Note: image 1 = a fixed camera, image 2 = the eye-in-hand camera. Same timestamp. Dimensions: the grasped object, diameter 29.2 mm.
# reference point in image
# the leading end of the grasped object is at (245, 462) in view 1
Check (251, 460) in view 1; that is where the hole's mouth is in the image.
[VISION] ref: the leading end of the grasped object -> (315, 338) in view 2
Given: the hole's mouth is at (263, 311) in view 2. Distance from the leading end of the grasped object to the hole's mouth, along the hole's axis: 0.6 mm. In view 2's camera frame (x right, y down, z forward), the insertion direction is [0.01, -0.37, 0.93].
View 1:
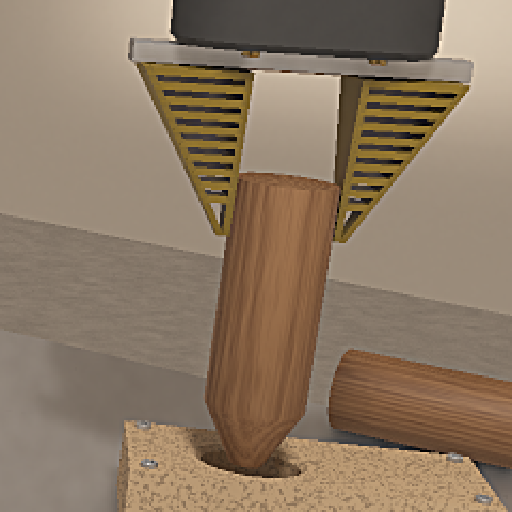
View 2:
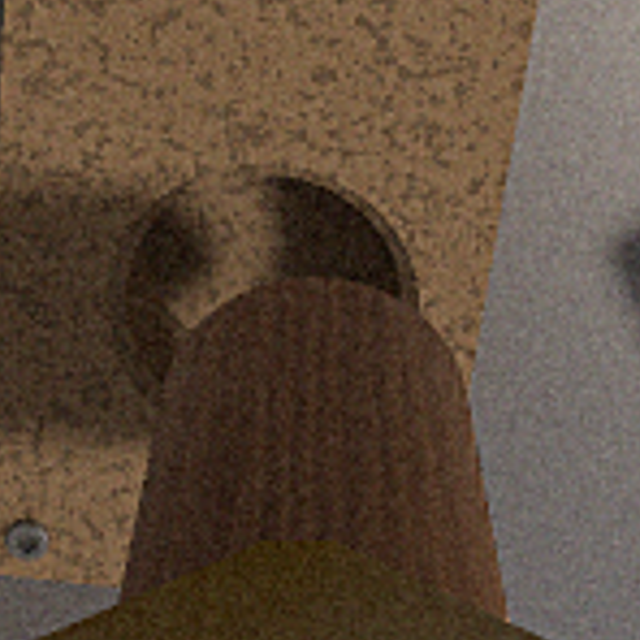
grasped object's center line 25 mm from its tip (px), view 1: (258, 379)
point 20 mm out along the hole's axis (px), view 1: (260, 394)
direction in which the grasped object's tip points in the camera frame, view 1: [-0.10, 0.96, 0.27]
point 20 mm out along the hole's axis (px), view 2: (255, 403)
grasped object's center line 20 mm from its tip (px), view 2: (314, 432)
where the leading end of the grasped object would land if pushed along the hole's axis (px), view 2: (315, 336)
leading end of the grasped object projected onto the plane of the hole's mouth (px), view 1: (245, 465)
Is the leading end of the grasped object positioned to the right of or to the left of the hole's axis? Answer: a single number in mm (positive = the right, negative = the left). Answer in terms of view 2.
5.6
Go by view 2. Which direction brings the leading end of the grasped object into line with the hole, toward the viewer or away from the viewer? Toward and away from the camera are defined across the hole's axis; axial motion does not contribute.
toward
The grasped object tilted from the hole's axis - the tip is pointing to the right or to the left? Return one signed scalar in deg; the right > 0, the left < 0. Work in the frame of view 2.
0
